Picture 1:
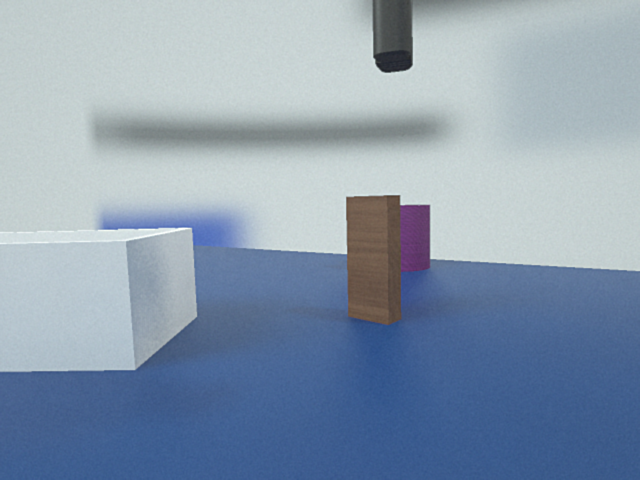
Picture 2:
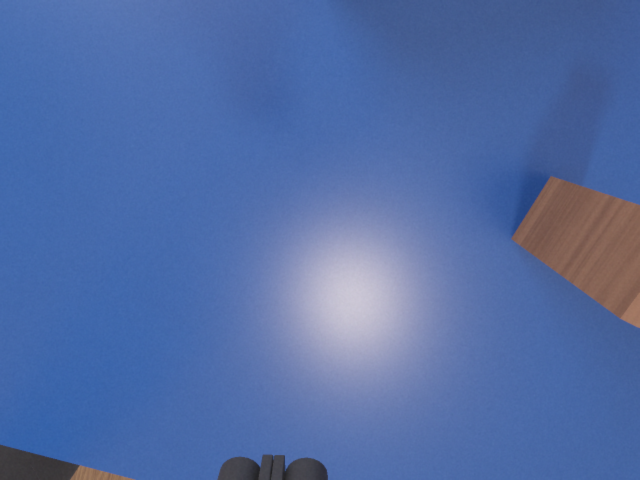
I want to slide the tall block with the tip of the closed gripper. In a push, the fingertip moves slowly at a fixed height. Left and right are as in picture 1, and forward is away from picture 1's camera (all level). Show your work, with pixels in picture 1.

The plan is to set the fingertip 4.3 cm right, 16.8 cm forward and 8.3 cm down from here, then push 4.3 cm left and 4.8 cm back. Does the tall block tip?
Center of mass: (373, 257)
Path: (409, 230) to (365, 237)
The push is 6.3 cm up, and the edge of the base is 0.9 cm past the center of mass.
Tipping takes table friction over about 0.1, and most tables have more.
Answer: Yes
